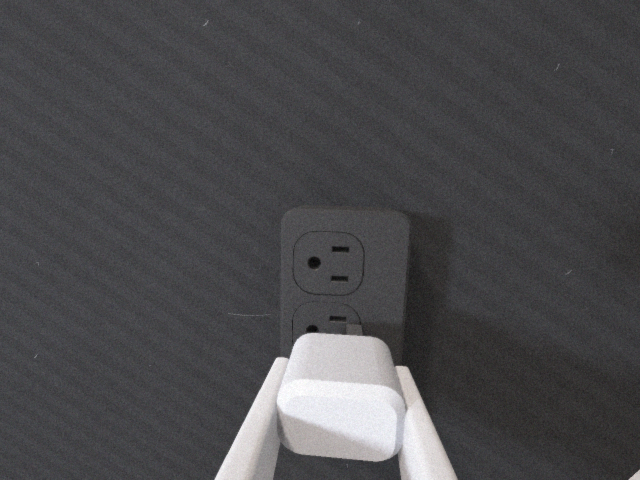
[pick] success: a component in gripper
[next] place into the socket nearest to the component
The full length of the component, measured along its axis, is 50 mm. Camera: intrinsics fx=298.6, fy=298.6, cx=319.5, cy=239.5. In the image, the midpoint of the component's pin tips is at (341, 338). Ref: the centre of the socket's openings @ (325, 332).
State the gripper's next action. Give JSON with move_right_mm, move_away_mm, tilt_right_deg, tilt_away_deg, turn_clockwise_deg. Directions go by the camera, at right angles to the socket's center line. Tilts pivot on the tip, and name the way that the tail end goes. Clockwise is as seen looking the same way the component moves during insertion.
{"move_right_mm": -6.9, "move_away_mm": -2.1, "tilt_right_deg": 0, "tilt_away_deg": 0, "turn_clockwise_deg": 0}
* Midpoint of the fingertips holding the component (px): (340, 377)
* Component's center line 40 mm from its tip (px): (339, 403)
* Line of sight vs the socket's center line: 27°
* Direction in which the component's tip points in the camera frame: [0.08, -0.17, 0.98]

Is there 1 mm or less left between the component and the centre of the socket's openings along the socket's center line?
Yes
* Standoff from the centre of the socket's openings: 0.2 mm
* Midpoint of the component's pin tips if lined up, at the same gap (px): (325, 332)
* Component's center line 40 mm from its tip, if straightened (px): (339, 402)
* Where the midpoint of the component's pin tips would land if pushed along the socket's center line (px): (341, 338)
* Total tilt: 0°
